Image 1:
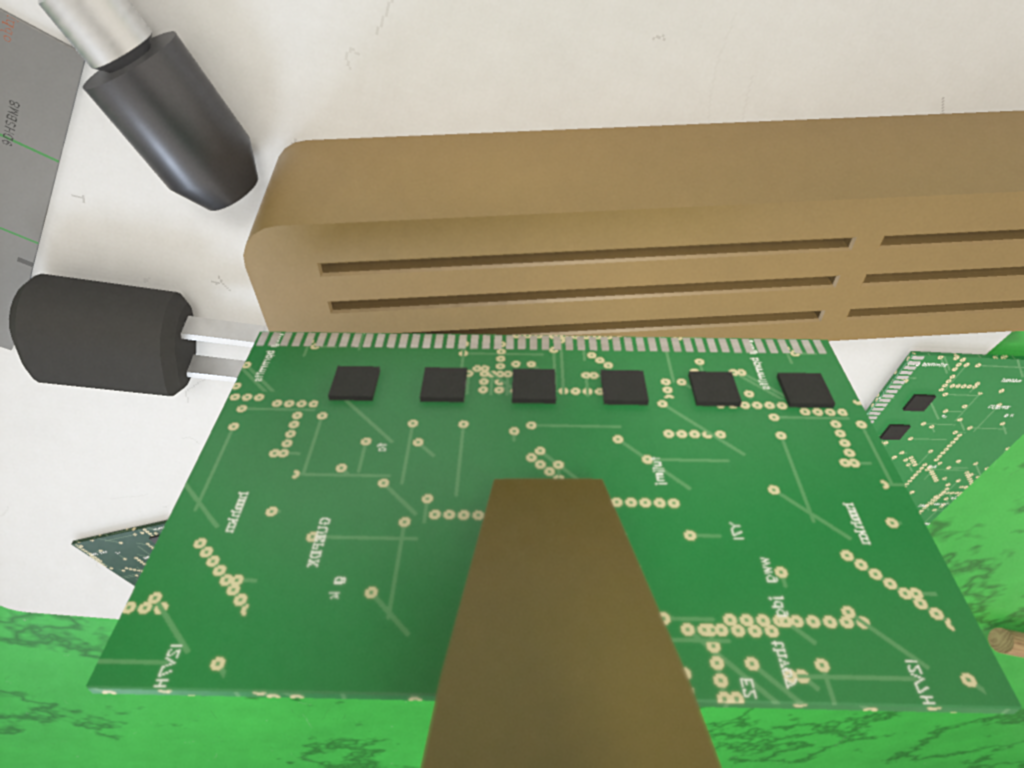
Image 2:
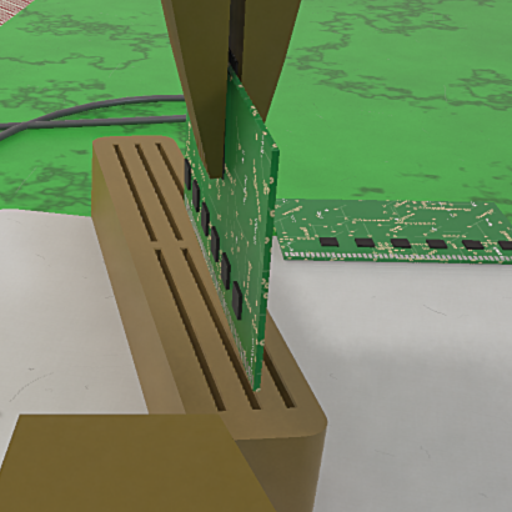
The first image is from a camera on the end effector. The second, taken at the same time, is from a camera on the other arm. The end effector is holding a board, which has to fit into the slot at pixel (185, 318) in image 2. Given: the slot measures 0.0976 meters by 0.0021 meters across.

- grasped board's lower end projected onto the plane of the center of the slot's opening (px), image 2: (212, 334)
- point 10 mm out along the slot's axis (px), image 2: (188, 286)
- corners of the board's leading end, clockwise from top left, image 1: (274, 330), (812, 338), (809, 345), (276, 338)
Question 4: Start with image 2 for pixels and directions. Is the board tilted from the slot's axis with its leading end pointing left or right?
right
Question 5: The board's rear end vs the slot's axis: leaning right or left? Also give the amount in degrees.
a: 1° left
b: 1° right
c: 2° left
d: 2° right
c
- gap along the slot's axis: 15 mm
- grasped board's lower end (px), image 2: (216, 285)
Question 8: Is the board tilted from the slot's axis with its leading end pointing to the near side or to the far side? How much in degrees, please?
6° to the far side
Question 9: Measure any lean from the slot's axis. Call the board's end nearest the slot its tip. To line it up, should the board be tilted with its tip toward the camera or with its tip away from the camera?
Tilt it 6° with its tip toward the camera.
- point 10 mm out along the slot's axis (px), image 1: (599, 290)
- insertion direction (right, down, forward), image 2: [0.00, 0.84, 0.55]
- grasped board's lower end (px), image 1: (541, 338)
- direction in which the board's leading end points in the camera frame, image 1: [0.02, -0.68, 0.74]
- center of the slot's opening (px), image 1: (590, 256)
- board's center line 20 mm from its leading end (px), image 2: (220, 218)
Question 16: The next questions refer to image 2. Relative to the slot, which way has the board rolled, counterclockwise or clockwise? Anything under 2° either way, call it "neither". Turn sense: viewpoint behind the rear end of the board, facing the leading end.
neither
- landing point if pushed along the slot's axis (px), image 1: (533, 283)
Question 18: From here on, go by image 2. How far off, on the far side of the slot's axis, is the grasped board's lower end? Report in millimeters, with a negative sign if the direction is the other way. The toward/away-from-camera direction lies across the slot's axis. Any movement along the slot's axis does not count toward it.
-9
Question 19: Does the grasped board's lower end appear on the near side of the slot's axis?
yes
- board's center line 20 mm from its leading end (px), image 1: (543, 421)
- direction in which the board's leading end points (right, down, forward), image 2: [0.06, 0.78, 0.62]
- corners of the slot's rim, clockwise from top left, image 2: (155, 251), (162, 250), (225, 405), (216, 405)
